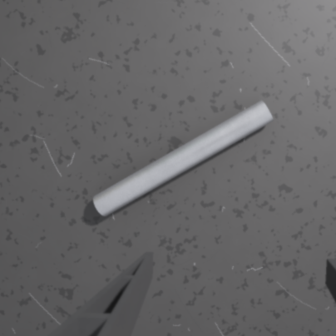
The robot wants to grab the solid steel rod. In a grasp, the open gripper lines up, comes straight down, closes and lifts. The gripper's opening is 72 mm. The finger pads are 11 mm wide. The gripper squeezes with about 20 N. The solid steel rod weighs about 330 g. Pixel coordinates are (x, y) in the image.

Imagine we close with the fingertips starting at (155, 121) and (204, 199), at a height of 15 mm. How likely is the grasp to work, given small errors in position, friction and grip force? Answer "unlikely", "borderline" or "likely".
borderline
